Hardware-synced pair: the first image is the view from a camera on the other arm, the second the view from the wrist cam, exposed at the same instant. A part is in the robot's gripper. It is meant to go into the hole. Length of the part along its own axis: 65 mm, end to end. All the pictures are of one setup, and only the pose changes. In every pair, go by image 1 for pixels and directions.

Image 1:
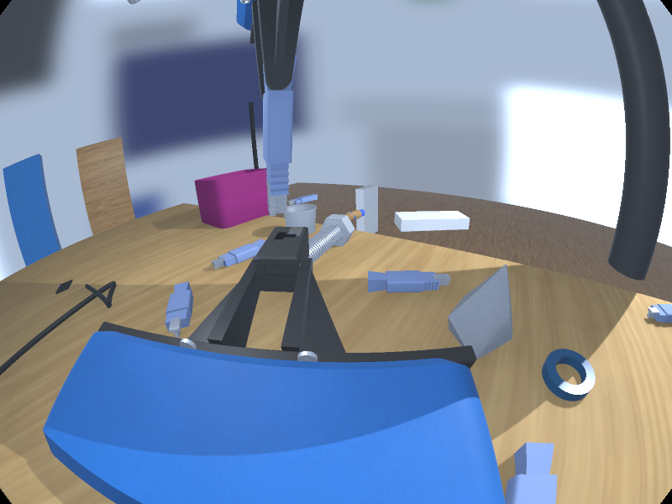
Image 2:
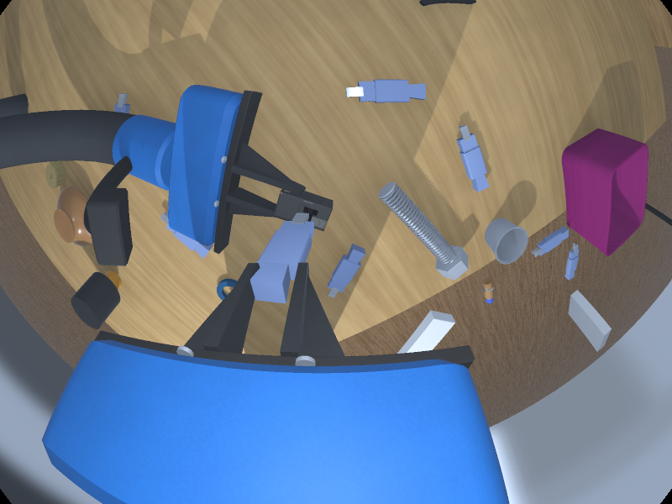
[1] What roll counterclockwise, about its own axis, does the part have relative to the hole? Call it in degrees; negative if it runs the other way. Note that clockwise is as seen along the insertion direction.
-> +21
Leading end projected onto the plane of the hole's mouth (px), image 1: [279, 238]
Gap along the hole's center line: 12.3 mm

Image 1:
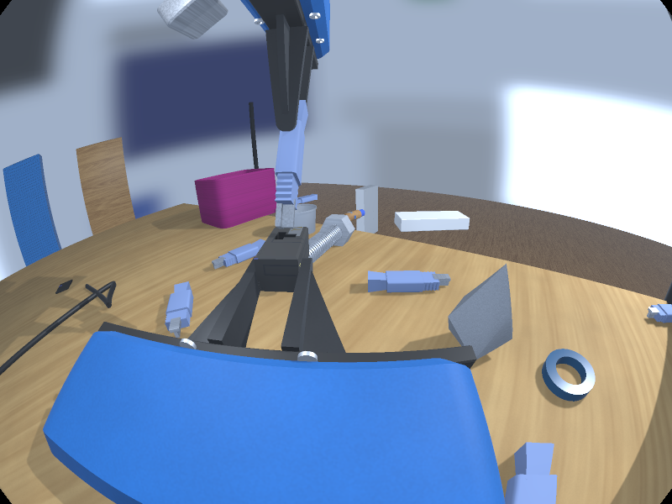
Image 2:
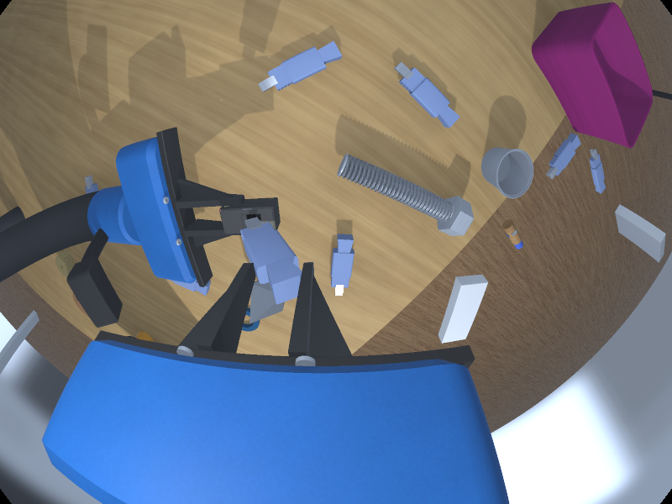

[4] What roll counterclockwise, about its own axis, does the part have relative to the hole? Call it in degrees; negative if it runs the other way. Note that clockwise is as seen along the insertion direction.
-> 0
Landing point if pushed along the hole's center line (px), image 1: [285, 235]
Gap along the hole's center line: 4.0 mm
